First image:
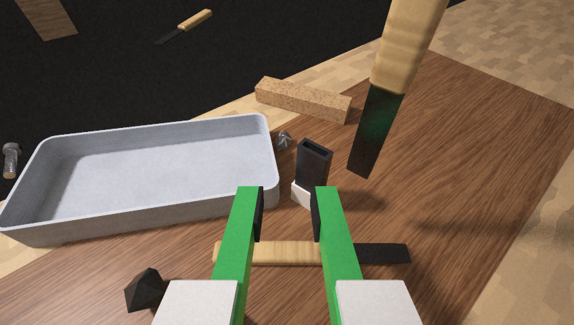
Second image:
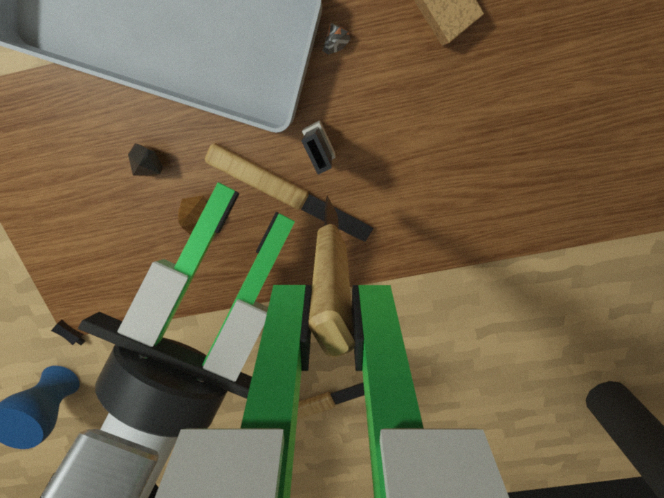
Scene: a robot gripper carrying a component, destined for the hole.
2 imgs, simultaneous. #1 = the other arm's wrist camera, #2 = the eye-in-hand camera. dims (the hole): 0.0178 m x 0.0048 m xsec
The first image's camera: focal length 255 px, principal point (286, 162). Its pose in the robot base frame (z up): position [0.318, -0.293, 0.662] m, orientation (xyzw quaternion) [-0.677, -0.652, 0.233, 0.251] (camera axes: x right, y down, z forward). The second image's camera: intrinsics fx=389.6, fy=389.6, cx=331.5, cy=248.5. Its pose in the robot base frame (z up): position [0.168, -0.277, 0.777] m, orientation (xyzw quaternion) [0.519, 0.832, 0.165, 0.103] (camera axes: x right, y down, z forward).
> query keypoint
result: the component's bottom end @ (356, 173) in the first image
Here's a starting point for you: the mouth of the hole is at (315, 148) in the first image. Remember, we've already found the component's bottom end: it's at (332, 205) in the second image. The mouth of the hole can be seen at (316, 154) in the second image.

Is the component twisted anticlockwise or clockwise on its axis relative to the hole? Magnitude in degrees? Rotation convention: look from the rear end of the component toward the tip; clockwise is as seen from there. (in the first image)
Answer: 1° anticlockwise
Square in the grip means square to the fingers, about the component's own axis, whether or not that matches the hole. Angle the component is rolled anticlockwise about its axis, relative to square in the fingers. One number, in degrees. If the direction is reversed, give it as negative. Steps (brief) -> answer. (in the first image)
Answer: Across its tip, its midline runs from (346, 168) to (367, 179)
Square in the fingers, that would run from (349, 166) to (364, 182)
So it's rolled about 26° anticlockwise
So: +26
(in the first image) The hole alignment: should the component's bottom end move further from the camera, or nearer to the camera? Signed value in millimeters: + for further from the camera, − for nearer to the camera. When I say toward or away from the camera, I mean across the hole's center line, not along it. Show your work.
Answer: Tip at (356, 173), hole at (315, 148)
Gap along the axis ≈ 2.6 mm
Pushed straight in, it lands at (355, 176)
Its miss has a component of 17.9 px nearer to the camera
Scale that way ≈ 1.2 px/mm
Offset = 17.9 / 1.2 = 14.9 mm
So: +14.9
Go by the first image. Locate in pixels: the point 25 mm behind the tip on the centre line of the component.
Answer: (367, 144)
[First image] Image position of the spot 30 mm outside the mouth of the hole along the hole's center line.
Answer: (320, 112)
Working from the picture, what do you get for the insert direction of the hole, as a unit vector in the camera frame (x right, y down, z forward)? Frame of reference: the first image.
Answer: [-0.01, 0.64, 0.77]
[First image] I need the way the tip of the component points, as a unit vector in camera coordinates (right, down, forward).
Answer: [-0.01, 0.64, 0.77]
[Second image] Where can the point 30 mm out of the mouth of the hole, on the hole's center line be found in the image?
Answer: (314, 163)
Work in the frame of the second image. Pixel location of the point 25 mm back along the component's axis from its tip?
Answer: (332, 217)
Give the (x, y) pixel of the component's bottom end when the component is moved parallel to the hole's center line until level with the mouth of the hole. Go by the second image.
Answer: (332, 203)
